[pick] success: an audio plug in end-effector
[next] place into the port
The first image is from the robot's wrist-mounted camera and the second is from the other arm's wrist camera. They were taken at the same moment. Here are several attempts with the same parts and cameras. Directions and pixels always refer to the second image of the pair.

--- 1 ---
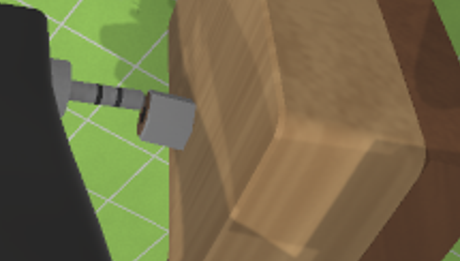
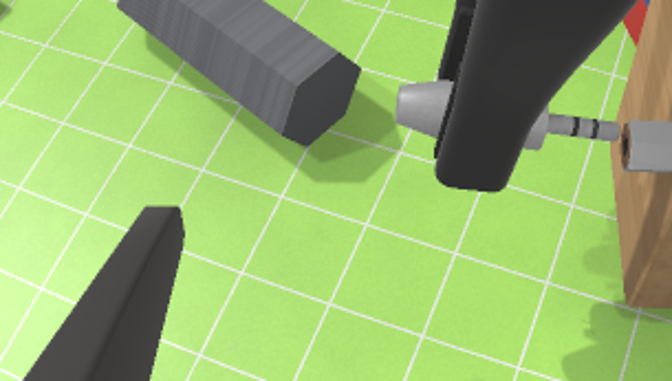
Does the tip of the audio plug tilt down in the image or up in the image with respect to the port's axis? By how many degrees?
Down, 5 deg
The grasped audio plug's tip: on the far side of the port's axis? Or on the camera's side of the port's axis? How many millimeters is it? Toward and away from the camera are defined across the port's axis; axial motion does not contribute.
Far side, 1.7 mm
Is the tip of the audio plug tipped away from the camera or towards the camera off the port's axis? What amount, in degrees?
Away, 7 deg
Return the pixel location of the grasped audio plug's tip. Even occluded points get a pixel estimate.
[618, 132]
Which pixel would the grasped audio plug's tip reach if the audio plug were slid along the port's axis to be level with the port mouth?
[624, 132]

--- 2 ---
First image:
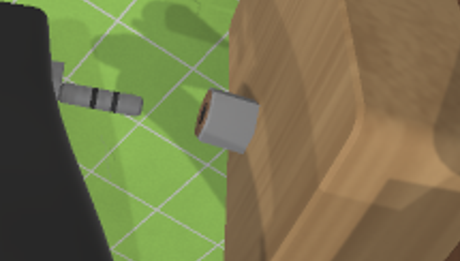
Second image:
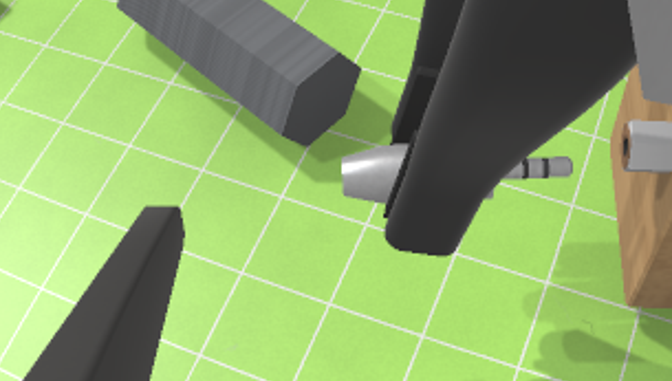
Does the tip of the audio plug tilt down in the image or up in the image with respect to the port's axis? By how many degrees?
Up, 4 deg
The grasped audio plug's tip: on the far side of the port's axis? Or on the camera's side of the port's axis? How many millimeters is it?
Camera's side, 0.9 mm
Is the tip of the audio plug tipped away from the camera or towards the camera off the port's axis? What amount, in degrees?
Away, 5 deg
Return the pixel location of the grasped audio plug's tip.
[571, 166]
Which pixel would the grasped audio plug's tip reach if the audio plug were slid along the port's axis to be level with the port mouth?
[626, 168]
